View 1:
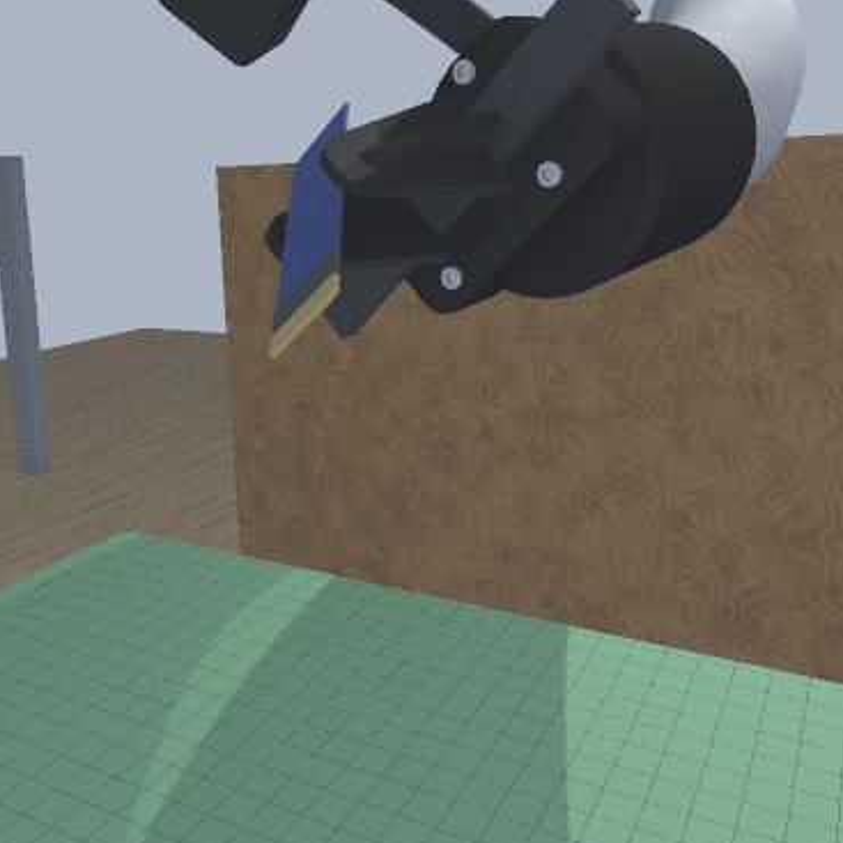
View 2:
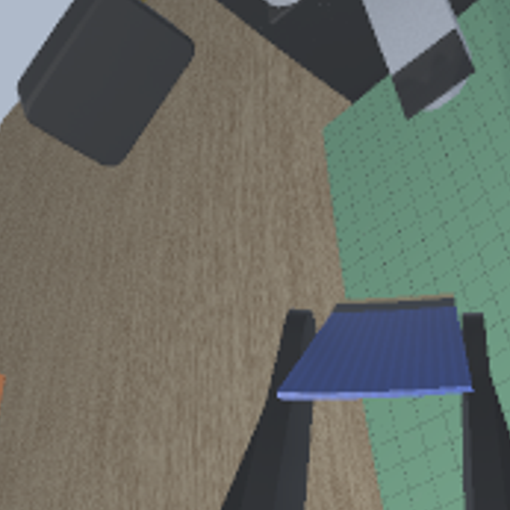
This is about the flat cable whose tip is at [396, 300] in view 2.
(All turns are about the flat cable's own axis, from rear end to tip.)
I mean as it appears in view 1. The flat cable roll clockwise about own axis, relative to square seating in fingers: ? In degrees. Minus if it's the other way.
4.5

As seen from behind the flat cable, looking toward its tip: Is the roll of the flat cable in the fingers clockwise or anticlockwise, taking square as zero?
Anticlockwise

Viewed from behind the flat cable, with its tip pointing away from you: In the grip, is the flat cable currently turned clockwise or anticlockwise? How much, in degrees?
Anticlockwise, 4.5°
